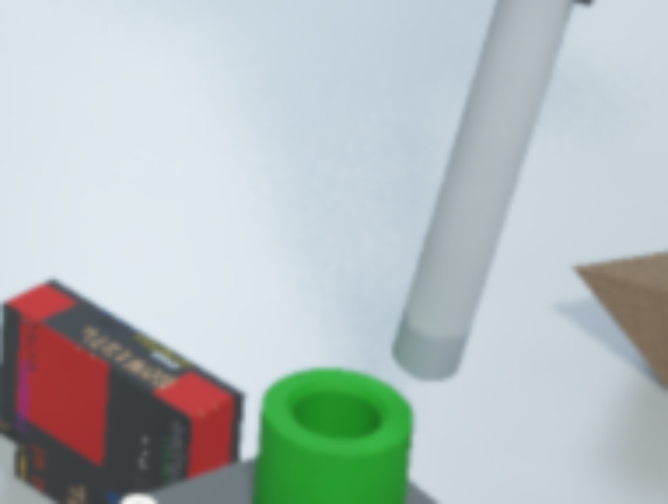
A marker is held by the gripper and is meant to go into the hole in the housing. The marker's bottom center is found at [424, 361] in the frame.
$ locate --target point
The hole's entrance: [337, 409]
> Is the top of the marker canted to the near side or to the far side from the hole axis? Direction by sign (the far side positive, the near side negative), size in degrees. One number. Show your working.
If it were straight, the marker would be seen about 57° from end-on
It's seen about 49° from end-on
Its top leans 57 - 49 = 8° to the near side, so its bottom points to the far side
=> -8
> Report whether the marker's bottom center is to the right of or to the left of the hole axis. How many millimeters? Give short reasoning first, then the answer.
Bottom at [424, 361], hole at [337, 409]
Gap along the axis ≈ 1.2 mm
Pushed straight in, it lands at [423, 366]
Its miss has a component of 81.6 px right
Scale that way ≈ 5.58 px/mm
Offset = 81.6 / 5.58 = 14.6 mm
=> Right, 14.6 mm
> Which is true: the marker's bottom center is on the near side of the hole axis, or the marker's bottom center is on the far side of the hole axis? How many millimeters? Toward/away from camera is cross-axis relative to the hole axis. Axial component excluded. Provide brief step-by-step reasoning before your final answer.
Bottom at [424, 361], hole at [337, 409]
Gap along the axis ≈ 1.2 mm
Pushed straight in, it lands at [423, 366]
Its miss has a component of 52.8 px to the far side
Scale that way ≈ 3.07 px/mm
Offset = 52.8 / 3.07 = 17.2 mm
=> Far side, 17.2 mm
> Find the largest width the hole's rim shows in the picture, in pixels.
89 px
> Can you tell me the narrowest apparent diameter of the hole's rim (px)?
49 px
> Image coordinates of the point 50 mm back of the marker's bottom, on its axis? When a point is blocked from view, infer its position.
[487, 156]
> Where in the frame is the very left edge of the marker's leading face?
[395, 354]
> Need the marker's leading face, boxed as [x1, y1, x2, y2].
[395, 340, 453, 381]
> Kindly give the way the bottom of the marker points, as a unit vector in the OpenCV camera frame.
[-0.12, 0.81, 0.58]
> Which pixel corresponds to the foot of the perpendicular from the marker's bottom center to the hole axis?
[338, 403]
